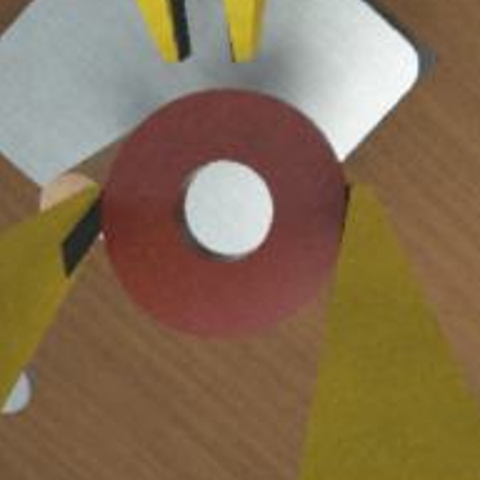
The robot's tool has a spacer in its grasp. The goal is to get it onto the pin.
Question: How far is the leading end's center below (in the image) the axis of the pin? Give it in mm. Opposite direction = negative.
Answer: -3.1
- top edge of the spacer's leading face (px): (235, 88)
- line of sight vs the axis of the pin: 31 deg
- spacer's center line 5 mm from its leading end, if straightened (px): (226, 213)
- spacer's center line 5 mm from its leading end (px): (226, 209)
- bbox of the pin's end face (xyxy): [39, 173, 106, 238]
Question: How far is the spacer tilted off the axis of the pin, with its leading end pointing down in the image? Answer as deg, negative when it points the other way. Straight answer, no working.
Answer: 11
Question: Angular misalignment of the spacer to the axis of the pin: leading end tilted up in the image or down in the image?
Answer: down
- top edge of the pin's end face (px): (71, 173)
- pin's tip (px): (72, 205)
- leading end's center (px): (232, 205)
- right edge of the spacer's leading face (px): (348, 206)
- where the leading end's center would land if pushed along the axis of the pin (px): (240, 193)
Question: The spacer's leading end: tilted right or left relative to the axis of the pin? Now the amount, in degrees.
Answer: right, 1 deg
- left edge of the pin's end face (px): (39, 205)
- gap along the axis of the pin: 8.5 mm
